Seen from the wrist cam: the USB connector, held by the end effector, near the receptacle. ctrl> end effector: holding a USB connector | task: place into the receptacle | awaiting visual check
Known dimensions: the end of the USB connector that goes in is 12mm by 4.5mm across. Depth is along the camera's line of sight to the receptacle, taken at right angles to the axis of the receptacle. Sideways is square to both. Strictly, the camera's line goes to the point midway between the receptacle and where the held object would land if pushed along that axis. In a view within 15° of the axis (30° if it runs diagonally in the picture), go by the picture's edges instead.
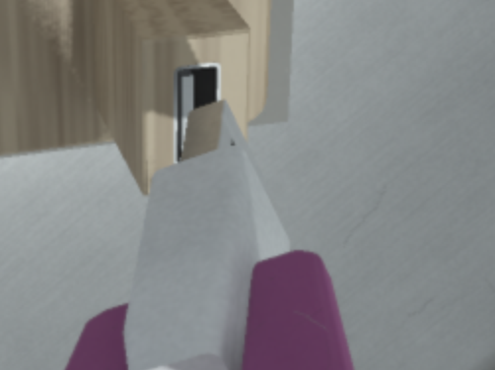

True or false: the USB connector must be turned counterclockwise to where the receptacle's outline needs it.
False

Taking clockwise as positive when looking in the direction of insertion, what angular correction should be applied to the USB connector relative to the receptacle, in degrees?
25°

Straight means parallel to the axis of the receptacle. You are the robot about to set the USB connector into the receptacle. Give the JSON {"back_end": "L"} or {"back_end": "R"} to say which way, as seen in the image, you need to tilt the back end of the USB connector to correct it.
{"back_end": "R"}

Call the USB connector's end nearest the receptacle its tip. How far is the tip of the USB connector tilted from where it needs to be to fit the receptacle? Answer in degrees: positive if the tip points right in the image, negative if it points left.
+20°

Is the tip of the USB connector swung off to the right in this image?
Yes.

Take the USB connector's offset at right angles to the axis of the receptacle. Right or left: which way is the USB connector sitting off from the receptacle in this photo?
right

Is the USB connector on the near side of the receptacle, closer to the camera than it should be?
Yes

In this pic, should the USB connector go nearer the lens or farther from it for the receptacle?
Farther

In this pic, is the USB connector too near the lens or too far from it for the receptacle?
Too near
